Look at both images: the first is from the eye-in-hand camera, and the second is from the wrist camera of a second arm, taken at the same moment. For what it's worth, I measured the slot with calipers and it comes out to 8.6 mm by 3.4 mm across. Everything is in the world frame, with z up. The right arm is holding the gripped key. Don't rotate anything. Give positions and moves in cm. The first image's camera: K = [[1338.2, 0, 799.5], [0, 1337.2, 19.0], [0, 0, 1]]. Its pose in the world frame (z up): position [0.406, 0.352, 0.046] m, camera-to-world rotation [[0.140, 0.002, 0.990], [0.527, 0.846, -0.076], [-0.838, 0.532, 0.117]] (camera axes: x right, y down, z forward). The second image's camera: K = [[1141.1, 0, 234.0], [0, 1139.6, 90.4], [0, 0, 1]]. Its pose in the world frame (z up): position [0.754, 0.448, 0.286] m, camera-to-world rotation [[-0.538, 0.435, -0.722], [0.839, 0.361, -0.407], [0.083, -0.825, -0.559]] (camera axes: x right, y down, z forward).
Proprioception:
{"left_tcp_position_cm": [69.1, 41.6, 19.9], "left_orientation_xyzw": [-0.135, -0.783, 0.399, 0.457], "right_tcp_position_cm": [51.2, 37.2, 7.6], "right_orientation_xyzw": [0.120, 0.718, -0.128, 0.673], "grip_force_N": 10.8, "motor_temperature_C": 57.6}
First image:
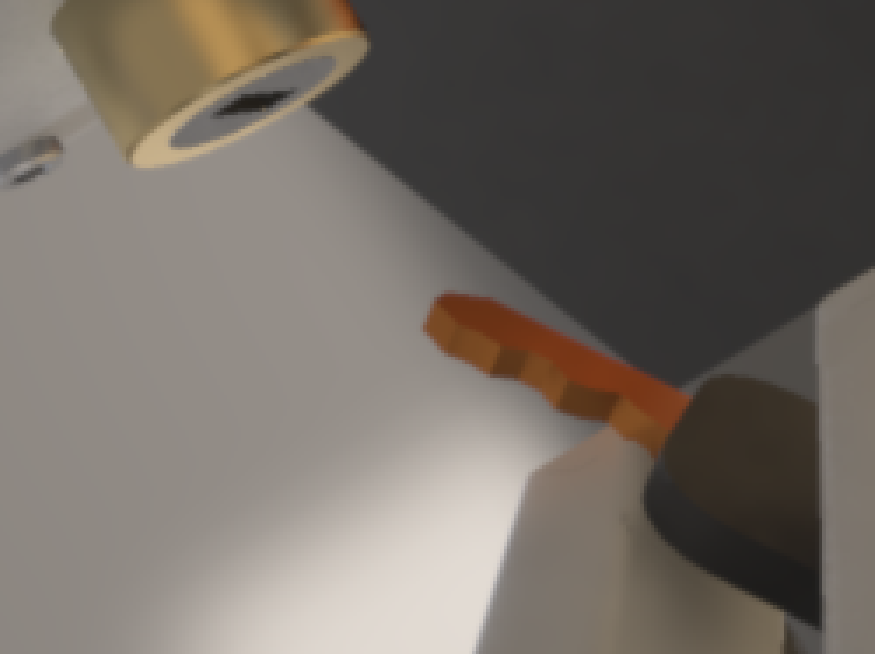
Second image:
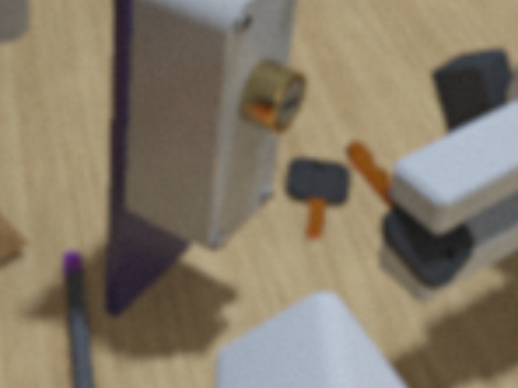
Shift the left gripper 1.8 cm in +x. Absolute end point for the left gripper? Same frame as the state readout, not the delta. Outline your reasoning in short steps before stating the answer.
Now at [69.1, 41.6, 19.9]
Move by [1.8, 0.0, 0.0]
x: 69.1 + 1.8 = 70.9
y: 41.6 + 0.0 = 41.6
z: 19.9 + 0.0 = 19.9
=> [70.9, 41.6, 19.9]
